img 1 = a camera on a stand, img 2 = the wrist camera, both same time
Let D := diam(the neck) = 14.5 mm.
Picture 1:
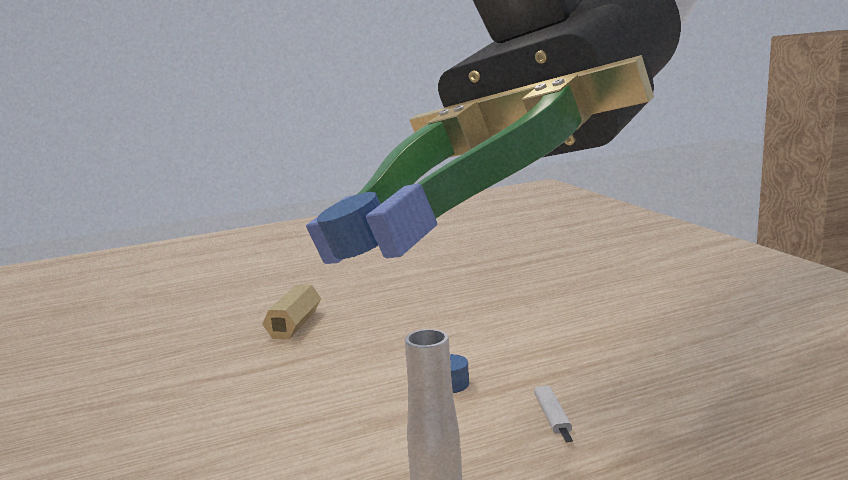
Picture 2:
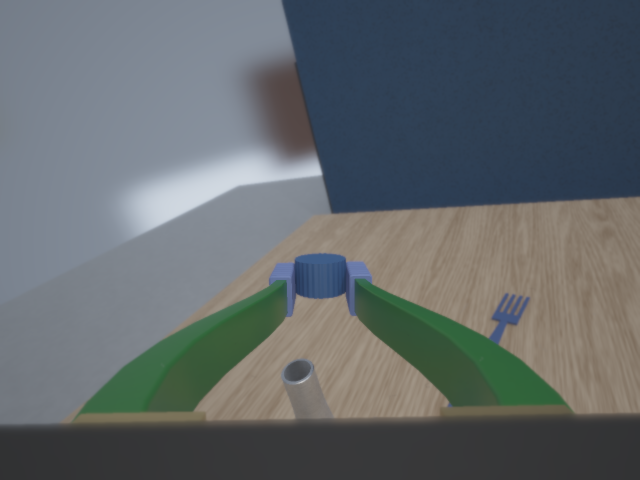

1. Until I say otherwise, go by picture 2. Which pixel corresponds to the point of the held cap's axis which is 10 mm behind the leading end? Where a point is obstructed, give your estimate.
(320, 266)

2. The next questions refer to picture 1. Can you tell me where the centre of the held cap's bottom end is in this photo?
(363, 243)

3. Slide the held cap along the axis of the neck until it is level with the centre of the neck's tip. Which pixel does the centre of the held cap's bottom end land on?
(371, 333)

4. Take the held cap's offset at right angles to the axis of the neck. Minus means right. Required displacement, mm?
-18.1 mm

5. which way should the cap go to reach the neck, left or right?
right

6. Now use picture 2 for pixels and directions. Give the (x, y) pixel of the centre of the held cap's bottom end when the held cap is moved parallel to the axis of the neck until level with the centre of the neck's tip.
(338, 351)

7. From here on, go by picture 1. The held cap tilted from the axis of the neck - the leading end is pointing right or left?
right

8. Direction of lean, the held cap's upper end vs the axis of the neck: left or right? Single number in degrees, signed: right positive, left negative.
-19

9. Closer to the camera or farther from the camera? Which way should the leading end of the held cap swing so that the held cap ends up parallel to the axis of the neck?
closer

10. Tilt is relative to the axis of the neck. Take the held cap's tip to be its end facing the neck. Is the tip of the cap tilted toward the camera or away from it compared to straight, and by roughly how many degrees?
Away from the camera, 2°

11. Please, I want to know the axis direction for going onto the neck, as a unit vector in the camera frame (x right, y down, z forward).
[0.06, 0.96, 0.29]

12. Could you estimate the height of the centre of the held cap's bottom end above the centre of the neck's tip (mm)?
31.6 mm

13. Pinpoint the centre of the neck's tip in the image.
(426, 337)

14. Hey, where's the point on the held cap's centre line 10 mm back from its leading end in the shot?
(350, 215)

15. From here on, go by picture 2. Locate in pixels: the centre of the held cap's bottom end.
(320, 290)

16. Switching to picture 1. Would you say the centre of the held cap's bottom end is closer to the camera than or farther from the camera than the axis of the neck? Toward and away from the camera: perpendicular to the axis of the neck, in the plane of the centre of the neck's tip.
farther

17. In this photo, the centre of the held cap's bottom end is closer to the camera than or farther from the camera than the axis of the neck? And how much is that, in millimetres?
farther, 7.1 mm

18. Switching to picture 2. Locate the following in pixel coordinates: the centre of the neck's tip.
(297, 370)

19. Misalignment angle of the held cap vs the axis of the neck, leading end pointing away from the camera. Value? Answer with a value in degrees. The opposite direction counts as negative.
-11

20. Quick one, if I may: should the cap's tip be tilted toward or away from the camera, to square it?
Away
